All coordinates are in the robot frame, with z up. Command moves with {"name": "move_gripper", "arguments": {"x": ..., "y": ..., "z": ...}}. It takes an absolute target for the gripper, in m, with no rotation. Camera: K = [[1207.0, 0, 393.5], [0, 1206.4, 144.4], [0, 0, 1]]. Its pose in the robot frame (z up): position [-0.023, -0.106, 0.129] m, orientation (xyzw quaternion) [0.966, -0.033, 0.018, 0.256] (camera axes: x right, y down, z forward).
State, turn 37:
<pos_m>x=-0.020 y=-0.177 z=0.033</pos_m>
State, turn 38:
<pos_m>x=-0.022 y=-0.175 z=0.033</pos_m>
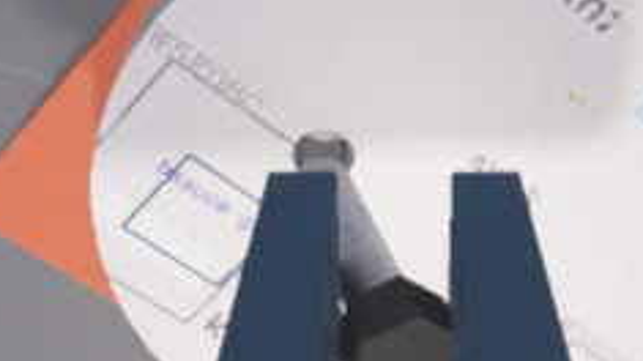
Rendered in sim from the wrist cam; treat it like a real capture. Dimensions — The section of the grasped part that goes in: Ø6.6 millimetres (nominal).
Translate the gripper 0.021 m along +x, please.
{"name": "move_gripper", "arguments": {"x": -0.001, "y": -0.175, "z": 0.033}}
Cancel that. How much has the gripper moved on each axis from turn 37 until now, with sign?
x=-0.002 y=0.002 z=0.000
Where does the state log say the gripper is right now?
x=-0.022 y=-0.175 z=0.033
